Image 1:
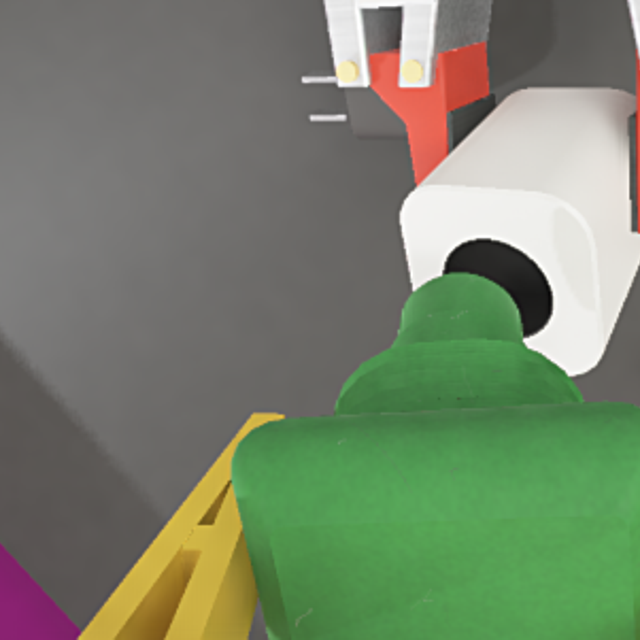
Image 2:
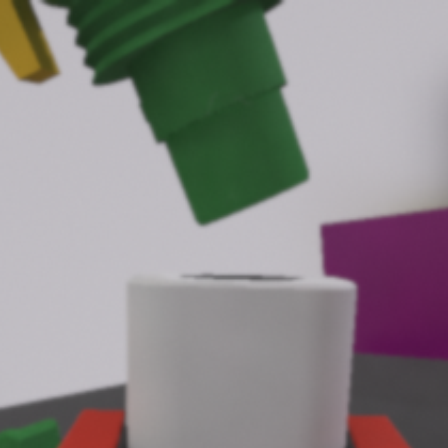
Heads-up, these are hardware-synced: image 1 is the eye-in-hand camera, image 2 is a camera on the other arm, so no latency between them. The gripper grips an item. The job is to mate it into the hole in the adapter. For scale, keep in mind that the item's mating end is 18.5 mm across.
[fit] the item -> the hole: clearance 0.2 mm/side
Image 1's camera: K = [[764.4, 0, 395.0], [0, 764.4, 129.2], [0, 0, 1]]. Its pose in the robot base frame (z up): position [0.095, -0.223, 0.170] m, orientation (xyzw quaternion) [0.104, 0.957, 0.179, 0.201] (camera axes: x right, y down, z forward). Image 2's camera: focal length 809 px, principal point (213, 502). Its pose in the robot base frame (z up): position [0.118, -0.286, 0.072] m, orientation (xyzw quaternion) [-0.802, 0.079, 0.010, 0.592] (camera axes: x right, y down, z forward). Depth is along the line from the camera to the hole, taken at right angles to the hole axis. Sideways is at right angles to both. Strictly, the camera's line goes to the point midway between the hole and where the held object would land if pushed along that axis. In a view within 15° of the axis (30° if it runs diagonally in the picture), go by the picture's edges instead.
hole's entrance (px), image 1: (496, 290)
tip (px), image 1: (460, 323)
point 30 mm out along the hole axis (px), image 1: (415, 413)
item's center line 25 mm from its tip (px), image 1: (459, 434)
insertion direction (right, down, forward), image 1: [0.47, -0.38, 0.80]
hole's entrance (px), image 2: (241, 277)
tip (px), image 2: (254, 203)
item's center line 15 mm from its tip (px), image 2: (216, 101)
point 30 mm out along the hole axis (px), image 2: (247, 63)
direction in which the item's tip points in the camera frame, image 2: [0.38, 0.86, 0.34]
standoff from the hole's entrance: 10.9 mm
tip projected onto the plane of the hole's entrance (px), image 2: (251, 277)
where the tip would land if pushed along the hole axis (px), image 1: (486, 285)
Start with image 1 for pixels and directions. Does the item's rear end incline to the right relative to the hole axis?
yes
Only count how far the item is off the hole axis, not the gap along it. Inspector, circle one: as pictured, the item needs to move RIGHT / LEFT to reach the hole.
Right
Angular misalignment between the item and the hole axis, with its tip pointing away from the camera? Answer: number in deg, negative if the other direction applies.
17
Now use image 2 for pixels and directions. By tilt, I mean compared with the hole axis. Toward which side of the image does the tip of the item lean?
Right
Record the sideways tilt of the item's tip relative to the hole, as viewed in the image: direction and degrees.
Right, 23°
